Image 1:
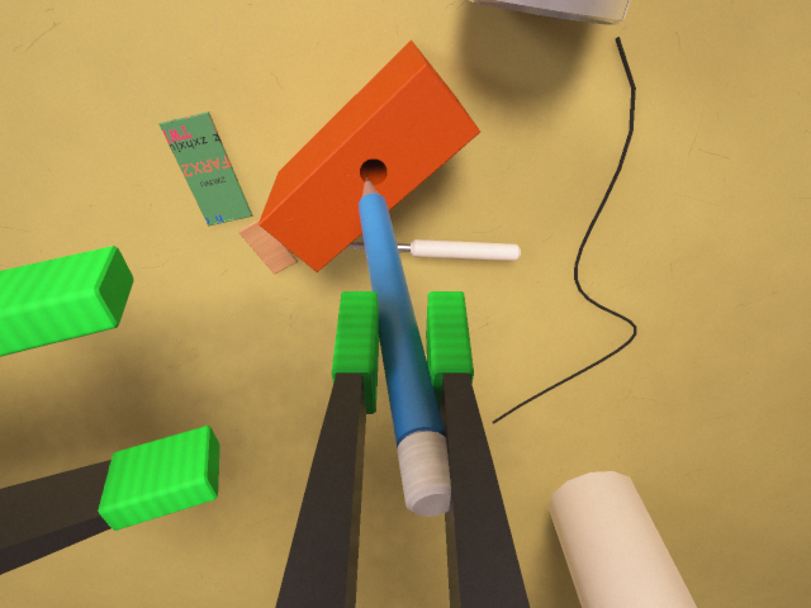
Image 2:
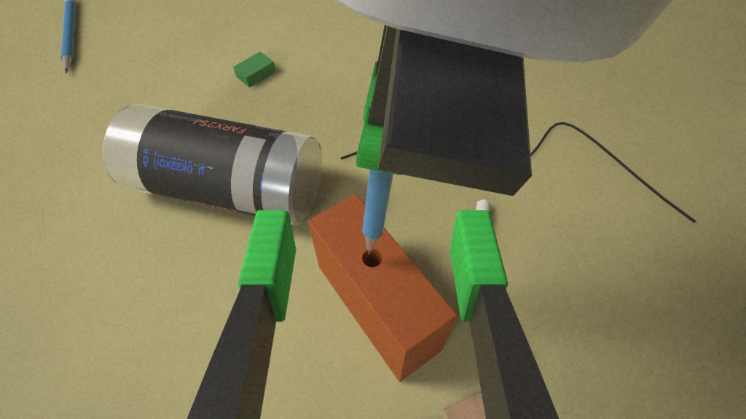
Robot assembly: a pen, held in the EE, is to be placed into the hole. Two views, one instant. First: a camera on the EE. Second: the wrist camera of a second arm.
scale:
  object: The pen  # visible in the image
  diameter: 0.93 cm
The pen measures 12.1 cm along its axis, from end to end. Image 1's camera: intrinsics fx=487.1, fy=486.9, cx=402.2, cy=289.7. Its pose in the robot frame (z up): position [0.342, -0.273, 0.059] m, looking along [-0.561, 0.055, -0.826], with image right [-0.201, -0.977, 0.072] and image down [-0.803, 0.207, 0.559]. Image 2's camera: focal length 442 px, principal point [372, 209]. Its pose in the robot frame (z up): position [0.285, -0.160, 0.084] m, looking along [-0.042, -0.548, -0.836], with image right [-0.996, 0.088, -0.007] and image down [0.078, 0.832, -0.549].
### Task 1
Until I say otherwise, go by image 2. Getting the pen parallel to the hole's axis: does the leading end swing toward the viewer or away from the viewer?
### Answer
Away

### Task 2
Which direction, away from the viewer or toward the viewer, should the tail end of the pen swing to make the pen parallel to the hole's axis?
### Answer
Toward

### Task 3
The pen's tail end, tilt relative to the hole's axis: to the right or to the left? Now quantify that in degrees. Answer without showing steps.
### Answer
Right, 5°

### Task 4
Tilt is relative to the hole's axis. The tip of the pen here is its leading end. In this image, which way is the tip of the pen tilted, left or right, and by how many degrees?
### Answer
Left, 5 degrees

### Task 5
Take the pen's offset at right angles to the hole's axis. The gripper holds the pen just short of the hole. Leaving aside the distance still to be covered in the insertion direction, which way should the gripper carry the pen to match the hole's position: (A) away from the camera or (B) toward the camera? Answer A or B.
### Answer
A

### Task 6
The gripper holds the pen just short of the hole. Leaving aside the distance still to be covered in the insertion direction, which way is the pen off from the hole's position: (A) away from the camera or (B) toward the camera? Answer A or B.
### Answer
B

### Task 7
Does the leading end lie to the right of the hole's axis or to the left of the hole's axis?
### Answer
Left

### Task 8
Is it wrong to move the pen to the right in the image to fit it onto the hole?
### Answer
No
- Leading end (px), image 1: [366, 178]
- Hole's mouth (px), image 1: [373, 172]
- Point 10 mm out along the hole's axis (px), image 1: [374, 182]
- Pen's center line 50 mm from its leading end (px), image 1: [383, 258]
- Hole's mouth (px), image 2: [372, 258]
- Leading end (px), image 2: [369, 253]
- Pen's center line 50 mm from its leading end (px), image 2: [379, 188]
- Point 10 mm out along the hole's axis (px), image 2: [372, 248]
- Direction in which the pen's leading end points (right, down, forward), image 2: [-0.09, 0.60, 0.79]
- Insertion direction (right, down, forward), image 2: [0.01, 0.55, 0.84]
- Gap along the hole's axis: 9.0 mm
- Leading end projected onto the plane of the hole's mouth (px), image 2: [369, 262]
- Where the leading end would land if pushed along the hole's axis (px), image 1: [366, 169]
